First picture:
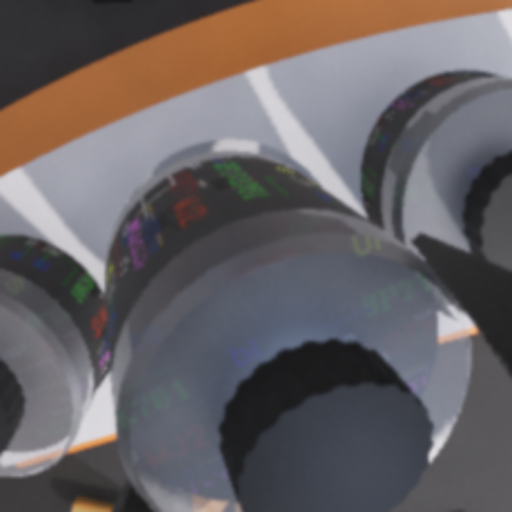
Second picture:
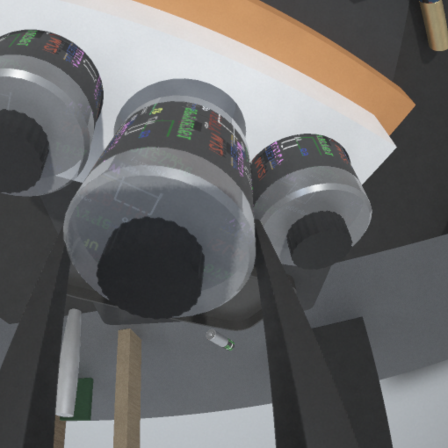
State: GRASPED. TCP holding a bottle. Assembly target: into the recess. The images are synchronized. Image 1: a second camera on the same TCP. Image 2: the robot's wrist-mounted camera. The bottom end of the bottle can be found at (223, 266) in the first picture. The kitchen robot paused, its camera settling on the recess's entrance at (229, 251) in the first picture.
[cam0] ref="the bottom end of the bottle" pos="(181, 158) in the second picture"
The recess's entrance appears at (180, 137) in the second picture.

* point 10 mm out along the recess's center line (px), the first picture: (227, 262)
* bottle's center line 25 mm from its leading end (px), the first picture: (247, 307)
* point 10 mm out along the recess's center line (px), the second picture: (181, 149)
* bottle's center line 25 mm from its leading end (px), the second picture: (173, 186)
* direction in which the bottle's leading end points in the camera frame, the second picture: [0.17, -0.62, 0.77]
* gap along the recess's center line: 15.4 mm
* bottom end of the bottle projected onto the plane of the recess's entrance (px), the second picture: (179, 139)
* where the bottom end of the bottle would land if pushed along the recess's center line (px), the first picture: (227, 248)

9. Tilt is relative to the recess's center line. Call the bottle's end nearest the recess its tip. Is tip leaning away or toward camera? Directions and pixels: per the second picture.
away

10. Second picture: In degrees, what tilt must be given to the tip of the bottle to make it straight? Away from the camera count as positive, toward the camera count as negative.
-13°

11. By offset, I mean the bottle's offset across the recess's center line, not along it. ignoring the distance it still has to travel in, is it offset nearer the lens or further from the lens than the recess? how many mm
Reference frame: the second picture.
further from the lens, 1.0 mm

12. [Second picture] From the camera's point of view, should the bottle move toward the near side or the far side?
Toward the near side.

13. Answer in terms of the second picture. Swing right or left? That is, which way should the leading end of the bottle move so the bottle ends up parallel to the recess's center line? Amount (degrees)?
9 degrees left

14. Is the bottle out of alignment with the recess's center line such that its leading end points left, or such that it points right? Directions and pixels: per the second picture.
right
